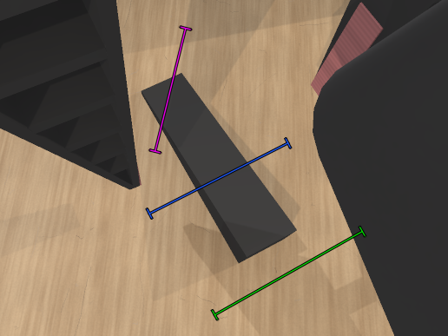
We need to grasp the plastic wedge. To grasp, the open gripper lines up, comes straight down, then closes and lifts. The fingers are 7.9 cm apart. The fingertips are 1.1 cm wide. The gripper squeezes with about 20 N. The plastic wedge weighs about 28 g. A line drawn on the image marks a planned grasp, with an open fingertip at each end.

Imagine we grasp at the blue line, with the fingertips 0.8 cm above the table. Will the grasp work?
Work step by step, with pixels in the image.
Open fingertips: (149, 213) and (288, 143)
Way in: clear.
The fingers overlap it by 0.7 cm from their tips.
Width at the pads: 2.4 cm
Once gripped, the pads press on it head-on.
Weight: about 28 g
Center of mass: (221, 177), 0.1 cm horizontally from the middle of where it's gripped
The pads can hold that.
Answer: Yes
